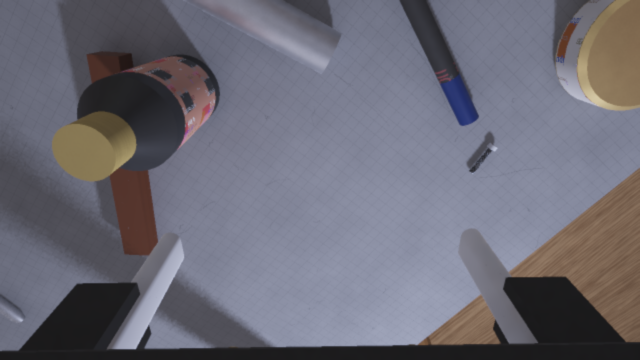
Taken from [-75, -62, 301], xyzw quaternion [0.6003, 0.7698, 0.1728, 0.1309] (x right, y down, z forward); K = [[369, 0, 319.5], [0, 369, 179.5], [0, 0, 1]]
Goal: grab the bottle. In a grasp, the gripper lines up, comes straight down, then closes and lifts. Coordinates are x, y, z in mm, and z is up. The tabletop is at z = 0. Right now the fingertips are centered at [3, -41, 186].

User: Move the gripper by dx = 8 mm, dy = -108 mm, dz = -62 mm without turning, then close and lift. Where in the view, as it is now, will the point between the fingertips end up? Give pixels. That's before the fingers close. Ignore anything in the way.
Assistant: [109, 142]

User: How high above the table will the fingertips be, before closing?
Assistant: 124 mm

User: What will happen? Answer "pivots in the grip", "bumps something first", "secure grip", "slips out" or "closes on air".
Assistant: secure grip

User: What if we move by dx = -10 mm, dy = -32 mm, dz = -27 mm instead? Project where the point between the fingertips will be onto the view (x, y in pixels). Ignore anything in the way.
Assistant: [253, 172]

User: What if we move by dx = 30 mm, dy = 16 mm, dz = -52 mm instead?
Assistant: [334, 238]

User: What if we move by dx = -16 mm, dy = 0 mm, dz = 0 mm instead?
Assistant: [332, 207]

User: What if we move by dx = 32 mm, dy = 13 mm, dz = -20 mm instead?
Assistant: [331, 280]

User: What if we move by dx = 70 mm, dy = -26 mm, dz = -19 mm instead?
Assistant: [233, 324]

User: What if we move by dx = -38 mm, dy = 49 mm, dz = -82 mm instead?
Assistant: [424, 118]

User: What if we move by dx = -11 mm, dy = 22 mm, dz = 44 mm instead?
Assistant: [415, 323]
